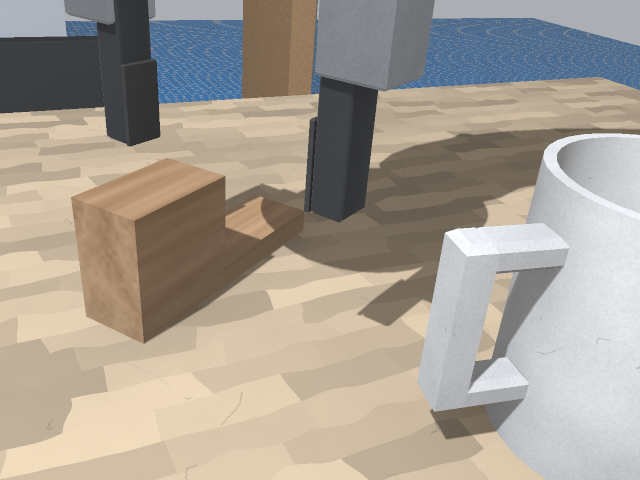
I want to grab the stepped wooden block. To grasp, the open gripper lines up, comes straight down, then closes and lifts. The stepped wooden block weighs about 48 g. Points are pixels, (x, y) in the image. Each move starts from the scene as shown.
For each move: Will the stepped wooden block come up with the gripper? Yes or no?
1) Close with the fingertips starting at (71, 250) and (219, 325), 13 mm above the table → Yes
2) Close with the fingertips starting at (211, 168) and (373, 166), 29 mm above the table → No
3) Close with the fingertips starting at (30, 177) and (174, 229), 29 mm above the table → No
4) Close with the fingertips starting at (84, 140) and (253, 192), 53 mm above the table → No
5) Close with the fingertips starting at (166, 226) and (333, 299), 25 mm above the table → No
